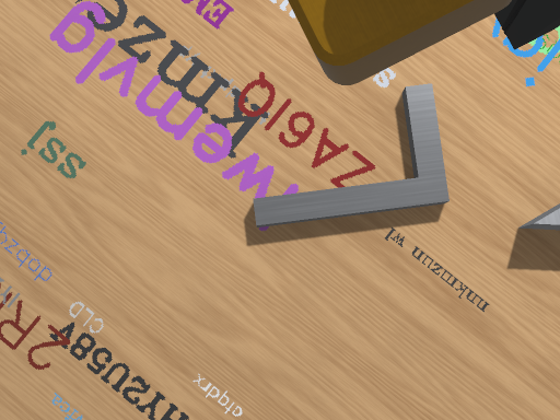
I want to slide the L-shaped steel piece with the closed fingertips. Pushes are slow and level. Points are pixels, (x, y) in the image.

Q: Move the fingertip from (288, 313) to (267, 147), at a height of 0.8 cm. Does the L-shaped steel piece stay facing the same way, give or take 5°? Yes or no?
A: No
